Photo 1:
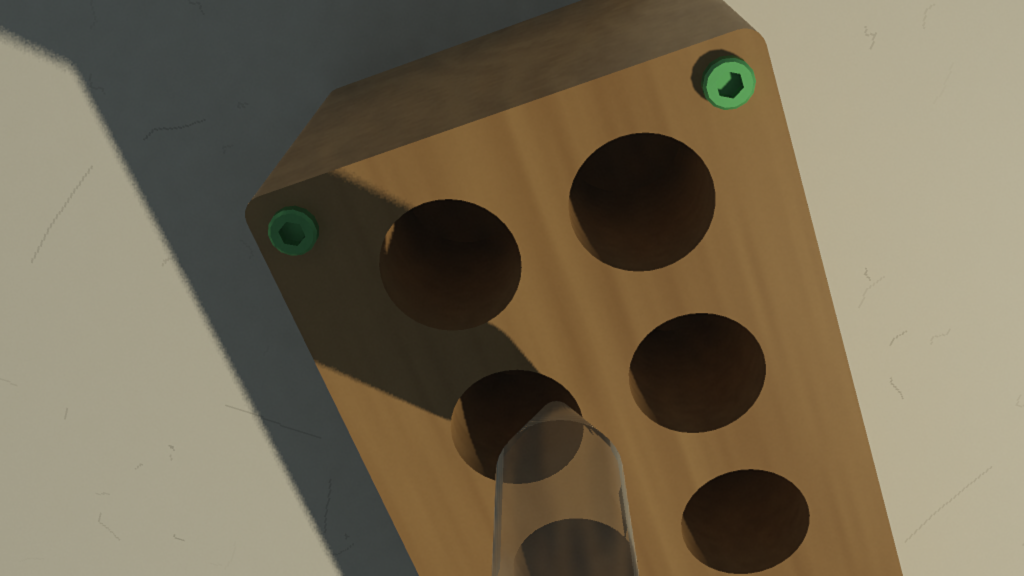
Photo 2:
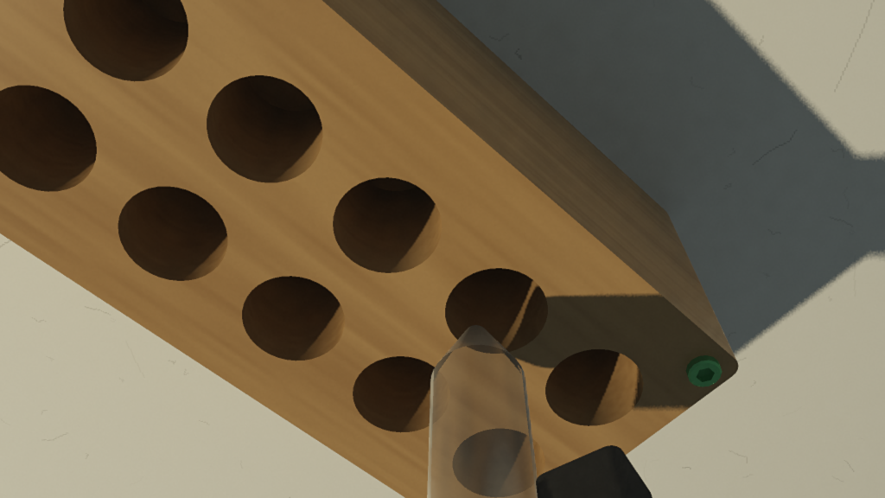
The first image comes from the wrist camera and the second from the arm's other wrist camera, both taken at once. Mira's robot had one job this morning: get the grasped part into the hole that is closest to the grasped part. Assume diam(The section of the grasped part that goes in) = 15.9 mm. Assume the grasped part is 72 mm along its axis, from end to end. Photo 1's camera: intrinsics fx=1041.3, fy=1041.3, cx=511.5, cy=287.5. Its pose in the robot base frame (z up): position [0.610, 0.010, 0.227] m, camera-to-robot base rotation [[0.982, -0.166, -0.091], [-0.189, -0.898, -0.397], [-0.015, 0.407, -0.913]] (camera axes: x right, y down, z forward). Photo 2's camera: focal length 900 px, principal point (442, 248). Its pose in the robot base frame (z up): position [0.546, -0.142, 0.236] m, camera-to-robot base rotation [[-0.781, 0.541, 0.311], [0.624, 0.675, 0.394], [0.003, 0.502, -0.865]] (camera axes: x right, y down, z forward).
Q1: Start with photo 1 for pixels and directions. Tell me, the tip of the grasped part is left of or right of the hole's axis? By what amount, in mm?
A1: Right, 5.4 mm
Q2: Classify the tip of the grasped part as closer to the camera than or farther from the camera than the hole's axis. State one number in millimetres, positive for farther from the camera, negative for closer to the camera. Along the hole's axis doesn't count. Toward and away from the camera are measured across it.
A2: -2.4
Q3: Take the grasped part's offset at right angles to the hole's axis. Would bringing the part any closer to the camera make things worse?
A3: Yes
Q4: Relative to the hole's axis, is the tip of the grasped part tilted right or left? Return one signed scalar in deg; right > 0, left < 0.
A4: -0.2
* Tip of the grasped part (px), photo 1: (556, 413)
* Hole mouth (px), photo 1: (517, 428)
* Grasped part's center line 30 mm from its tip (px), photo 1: (563, 556)
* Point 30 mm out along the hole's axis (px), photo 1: (514, 569)
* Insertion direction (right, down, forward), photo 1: [0.02, -0.41, 0.91]
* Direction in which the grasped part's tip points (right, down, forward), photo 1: [0.01, -0.42, 0.91]
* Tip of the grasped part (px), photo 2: (475, 334)
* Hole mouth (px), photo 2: (496, 312)
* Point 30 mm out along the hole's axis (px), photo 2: (507, 424)
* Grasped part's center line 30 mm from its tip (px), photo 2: (480, 447)
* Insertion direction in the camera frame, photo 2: [0.00, -0.50, 0.86]
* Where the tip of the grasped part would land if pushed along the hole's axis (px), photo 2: (475, 333)
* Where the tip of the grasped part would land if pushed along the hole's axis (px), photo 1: (556, 413)
